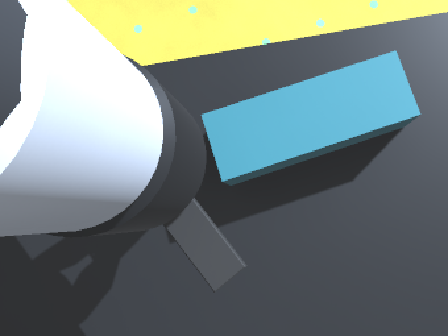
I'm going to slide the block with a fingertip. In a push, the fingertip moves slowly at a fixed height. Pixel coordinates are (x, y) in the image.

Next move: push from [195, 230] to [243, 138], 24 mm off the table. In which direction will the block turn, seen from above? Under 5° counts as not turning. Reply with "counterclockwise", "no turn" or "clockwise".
clockwise
